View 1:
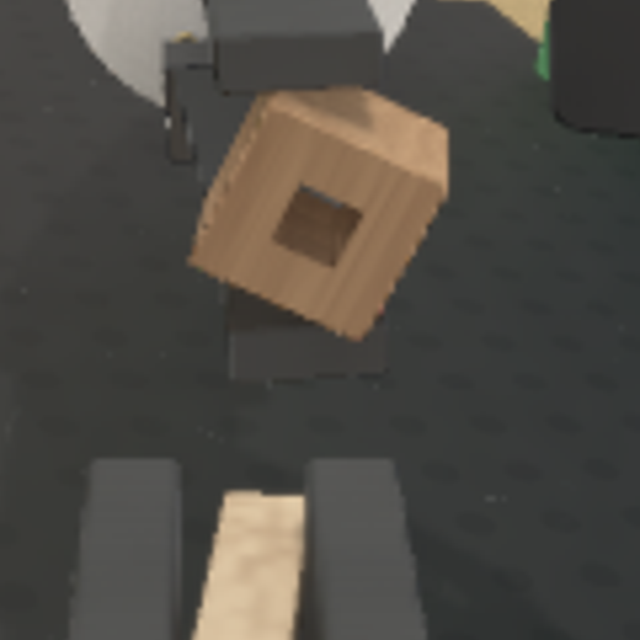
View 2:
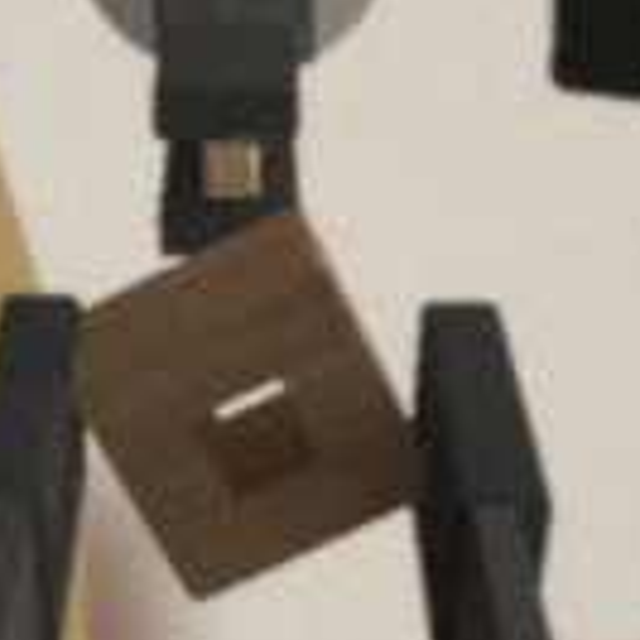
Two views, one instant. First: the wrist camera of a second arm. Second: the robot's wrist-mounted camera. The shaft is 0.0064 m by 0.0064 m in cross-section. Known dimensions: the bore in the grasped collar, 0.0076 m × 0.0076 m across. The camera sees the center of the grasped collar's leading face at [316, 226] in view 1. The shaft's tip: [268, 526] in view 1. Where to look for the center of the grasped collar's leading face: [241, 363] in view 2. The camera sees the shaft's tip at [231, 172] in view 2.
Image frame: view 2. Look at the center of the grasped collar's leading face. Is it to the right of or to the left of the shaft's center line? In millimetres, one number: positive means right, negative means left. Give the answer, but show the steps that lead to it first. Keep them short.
Leading end at [241, 363], shaft at [231, 172]
Gap along the axis ≈ 59.7 mm
Pushed straight on, it lands at [243, 172]
Its miss has a component of 12.3 px right
Scale that way ≈ 8.38 px/mm
Offset = 12.3 / 8.38 = 1.5 mm
=> 1.5
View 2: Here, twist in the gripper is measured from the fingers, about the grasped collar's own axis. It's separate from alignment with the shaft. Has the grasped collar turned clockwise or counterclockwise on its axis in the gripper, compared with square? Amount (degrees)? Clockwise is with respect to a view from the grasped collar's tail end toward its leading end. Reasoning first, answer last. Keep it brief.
Across its leading end, its midline runs from [129, 416] to [354, 308]
Square in the fingers, that would run from [115, 363] to [366, 362]
So it's rolled about 27° counterclockwise
=> Counterclockwise, 27°
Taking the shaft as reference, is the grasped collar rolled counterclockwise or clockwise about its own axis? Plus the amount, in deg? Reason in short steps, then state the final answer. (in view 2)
Across its leading end, its midline runs from [129, 416] to [354, 308]
Matched to the shaft, that would run from [115, 369] to [366, 356]
So it's rolled about 25° counterclockwise
=> Counterclockwise, 25°
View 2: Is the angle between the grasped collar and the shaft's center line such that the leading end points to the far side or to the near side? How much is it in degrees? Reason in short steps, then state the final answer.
Leading end at [241, 363]
10 mm back along its center line: [250, 411]
If it were straight, that would be at [240, 411]
The difference has a component of 0.2 px to the near side
At about 11.59 px/mm, that's 0.2 / 11.59 = 0.0 mm
Its tail end leans asin(0.0 / 10) = 0° that way
=> 0°
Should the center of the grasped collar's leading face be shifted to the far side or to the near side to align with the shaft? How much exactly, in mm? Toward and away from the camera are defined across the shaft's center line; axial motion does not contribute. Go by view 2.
Far side, 0.1 mm
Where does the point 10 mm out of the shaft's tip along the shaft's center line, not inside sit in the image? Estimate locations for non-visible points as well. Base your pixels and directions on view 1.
[278, 463]
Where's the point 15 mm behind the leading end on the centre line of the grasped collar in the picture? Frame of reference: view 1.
[324, 170]
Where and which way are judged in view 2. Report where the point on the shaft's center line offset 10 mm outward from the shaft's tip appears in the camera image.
[230, 196]
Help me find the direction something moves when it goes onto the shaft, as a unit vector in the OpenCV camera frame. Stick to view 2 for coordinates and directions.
[0.02, -0.30, 0.96]
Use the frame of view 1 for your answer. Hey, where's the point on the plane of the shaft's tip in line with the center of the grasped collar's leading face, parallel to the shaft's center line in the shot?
[268, 509]
